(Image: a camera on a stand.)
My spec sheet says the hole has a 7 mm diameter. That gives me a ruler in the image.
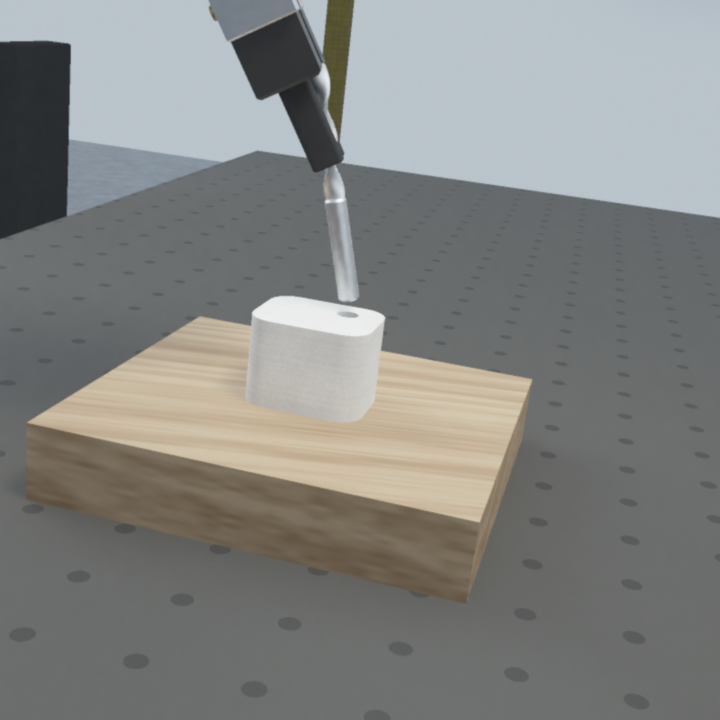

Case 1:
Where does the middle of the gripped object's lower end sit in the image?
[349, 299]
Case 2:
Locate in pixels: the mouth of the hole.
[348, 314]
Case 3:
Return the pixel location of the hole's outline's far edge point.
[348, 311]
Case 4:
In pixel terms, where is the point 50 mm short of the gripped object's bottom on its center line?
[326, 138]
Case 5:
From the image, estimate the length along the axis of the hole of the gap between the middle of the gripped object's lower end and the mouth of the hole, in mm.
3.7 mm
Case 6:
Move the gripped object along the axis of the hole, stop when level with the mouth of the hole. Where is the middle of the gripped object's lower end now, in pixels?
[347, 310]
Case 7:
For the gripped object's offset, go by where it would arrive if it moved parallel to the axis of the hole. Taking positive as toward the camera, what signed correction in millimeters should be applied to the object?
+4.4 mm
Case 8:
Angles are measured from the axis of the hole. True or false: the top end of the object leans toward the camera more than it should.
True
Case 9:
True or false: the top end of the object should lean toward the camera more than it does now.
False
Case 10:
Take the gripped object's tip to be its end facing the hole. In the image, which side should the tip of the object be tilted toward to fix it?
Left
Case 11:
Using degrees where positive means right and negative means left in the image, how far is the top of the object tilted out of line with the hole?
-14°
